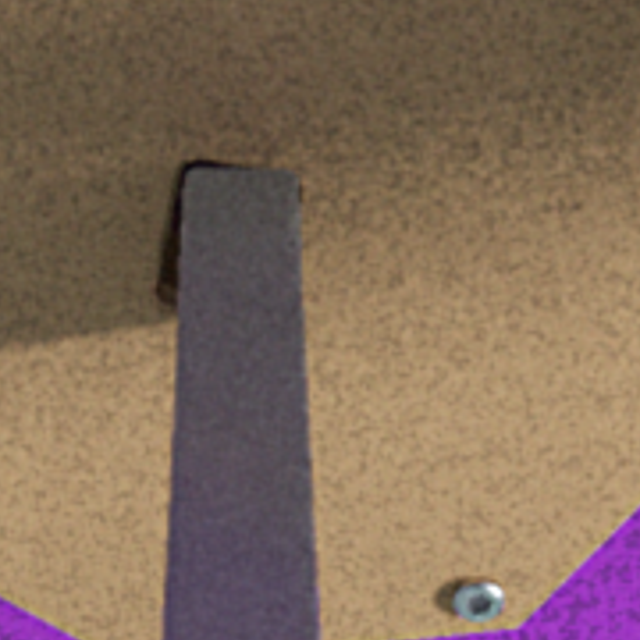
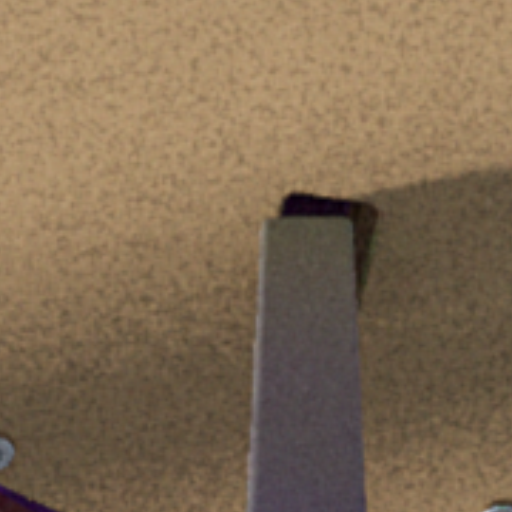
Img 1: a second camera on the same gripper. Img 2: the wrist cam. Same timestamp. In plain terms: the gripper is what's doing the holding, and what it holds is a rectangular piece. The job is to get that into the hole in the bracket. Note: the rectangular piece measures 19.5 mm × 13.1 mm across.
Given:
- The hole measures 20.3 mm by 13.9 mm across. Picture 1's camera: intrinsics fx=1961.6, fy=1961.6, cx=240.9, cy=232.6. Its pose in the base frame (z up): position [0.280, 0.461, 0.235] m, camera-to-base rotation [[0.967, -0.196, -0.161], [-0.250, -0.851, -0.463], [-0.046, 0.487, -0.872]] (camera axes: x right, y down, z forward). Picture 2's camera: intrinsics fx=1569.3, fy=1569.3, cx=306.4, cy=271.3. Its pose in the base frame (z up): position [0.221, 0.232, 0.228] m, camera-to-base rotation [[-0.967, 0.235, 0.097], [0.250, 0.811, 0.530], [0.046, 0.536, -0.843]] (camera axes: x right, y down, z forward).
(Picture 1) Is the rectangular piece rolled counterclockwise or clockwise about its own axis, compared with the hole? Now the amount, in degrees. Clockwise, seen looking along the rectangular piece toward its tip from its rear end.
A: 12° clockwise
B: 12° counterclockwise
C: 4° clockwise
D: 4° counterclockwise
B
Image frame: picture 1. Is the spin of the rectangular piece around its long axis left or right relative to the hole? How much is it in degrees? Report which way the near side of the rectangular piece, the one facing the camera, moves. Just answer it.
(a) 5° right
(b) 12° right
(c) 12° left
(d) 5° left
c
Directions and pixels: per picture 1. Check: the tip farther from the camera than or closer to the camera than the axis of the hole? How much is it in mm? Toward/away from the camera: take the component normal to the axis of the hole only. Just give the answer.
Closer, 1.9 mm
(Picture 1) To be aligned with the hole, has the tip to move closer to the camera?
No
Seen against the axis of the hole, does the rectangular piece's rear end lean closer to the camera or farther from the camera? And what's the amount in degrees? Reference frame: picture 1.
Farther, 1°
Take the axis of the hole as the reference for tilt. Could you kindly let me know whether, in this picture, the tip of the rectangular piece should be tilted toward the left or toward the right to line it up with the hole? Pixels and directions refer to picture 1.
The tip should be tilted toward the right.
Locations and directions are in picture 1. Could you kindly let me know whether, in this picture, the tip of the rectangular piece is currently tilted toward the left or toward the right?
The tip is tilted toward the left.
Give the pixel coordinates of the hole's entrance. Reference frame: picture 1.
(225, 246)
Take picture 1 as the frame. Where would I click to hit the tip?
(241, 236)
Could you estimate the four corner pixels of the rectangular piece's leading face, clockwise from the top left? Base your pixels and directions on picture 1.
(194, 172), (287, 172), (286, 297), (196, 297)
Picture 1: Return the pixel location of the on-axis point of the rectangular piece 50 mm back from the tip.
(241, 505)
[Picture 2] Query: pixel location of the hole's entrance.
(319, 259)
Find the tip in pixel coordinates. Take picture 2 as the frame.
(306, 271)
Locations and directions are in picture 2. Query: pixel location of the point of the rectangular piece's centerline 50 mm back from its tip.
(306, 486)
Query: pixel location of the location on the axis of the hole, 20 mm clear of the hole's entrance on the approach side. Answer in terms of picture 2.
(327, 337)
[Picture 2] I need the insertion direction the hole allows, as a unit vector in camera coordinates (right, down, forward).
[-0.05, -0.54, 0.84]
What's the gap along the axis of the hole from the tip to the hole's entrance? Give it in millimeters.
0.6 mm
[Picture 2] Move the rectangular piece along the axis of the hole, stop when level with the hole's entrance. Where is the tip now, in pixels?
(306, 269)
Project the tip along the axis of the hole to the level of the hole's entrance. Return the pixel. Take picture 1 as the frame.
(241, 233)
